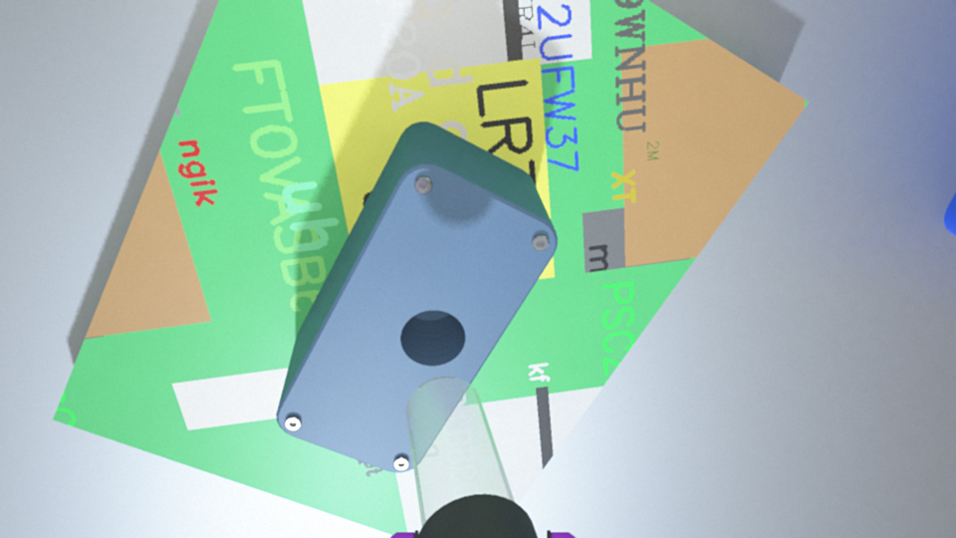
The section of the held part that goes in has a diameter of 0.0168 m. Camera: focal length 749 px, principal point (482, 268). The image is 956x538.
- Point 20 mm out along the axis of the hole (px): (435, 381)
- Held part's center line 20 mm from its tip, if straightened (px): (447, 469)
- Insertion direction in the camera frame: [-0.09, -0.43, 0.90]
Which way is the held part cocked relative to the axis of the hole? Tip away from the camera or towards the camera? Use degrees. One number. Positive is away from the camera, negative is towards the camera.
6.1
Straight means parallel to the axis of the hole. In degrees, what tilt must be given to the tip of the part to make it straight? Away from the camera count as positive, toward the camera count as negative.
-6.1°
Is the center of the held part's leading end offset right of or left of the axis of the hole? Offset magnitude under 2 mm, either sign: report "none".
none
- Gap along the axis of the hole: 37 mm
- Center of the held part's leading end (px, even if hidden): (443, 408)
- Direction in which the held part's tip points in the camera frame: [-0.17, -0.33, 0.93]
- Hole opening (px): (433, 338)
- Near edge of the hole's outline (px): (431, 310)
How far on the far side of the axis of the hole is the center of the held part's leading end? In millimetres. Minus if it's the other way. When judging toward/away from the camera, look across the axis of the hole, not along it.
-4
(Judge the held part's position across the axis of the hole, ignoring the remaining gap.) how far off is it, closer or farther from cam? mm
closer, 4 mm
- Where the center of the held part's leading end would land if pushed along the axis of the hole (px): (437, 325)
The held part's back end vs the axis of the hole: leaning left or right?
Right
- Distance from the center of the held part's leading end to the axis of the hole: 4 mm
